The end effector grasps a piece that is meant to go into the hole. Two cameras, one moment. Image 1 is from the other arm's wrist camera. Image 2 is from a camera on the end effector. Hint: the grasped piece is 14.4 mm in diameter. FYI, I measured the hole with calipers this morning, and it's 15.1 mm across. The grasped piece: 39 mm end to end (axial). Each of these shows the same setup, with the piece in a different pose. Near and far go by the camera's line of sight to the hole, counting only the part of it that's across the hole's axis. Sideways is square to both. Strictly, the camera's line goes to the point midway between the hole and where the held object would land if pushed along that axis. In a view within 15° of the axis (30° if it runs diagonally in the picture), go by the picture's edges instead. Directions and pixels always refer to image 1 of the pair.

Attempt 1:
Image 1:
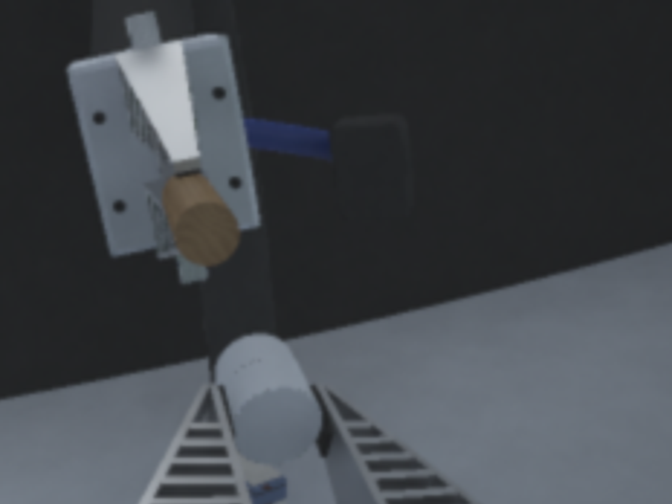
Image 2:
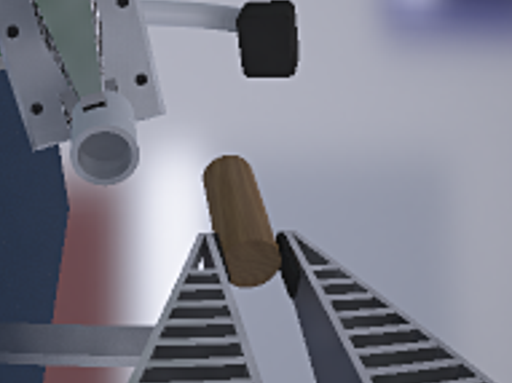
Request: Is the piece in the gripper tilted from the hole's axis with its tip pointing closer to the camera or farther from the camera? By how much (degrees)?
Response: 3 degrees closer
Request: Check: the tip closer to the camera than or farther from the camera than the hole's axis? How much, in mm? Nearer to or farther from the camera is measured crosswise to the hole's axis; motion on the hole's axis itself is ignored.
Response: 34.9 mm closer
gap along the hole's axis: 2.3 mm

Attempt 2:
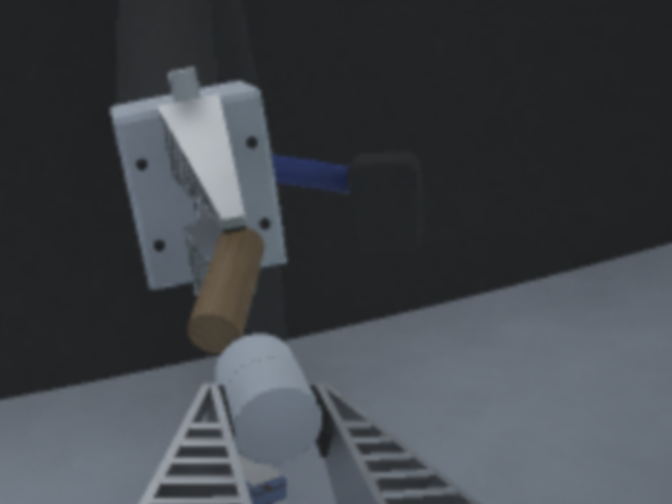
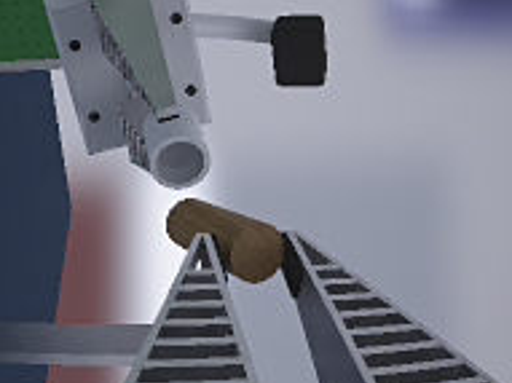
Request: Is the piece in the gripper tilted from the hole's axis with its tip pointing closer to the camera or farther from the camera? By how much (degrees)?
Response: 12 degrees farther
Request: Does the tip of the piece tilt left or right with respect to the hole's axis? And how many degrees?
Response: 26 degrees left
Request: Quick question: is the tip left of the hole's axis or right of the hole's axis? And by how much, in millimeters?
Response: 6.5 mm left
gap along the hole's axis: 22.3 mm

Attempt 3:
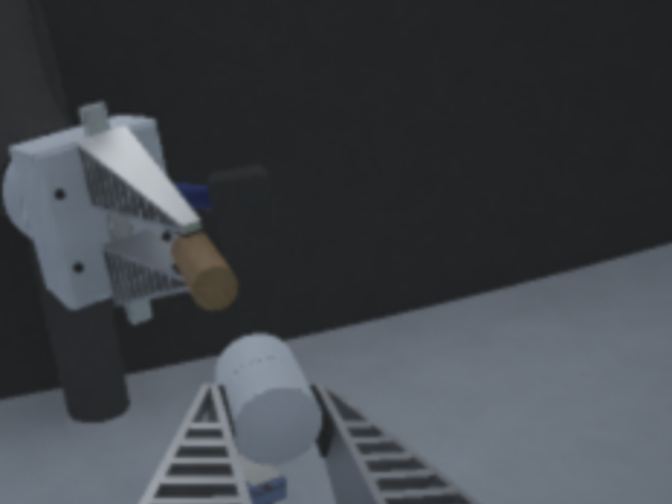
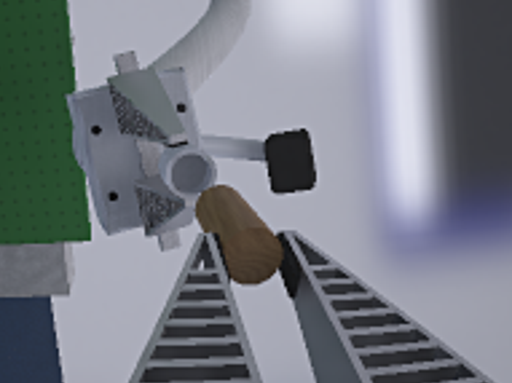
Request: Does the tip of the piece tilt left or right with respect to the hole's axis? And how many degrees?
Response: 4 degrees right
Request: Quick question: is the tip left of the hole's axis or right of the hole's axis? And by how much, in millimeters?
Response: 1.8 mm left
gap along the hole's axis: 52.7 mm

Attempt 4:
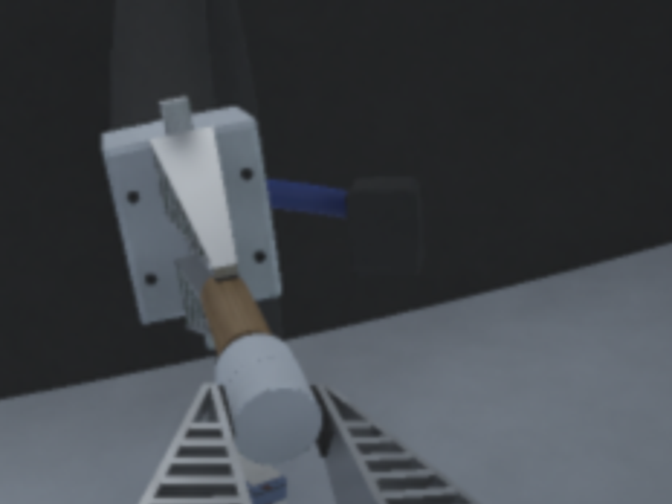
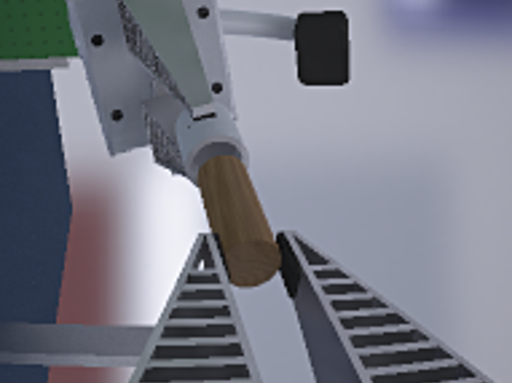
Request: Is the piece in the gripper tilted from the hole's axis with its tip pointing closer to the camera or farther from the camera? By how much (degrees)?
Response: 0 degrees
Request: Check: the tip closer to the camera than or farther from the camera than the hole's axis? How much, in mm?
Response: 0.0 mm
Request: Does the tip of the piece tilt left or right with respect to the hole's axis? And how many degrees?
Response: 0 degrees
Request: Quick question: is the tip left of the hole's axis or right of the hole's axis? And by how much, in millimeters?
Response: 0.0 mm
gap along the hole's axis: 7.2 mm

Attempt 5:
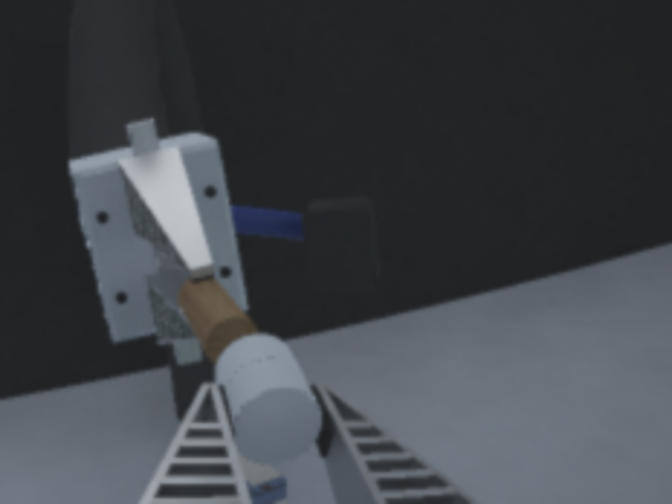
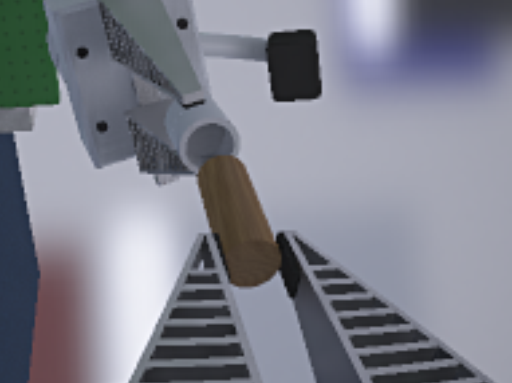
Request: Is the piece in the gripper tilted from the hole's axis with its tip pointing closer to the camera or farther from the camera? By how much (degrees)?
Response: 3 degrees closer
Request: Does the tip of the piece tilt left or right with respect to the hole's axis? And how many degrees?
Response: 7 degrees right
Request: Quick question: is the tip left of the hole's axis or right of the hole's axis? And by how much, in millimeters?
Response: 2.5 mm left
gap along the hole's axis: 16.0 mm
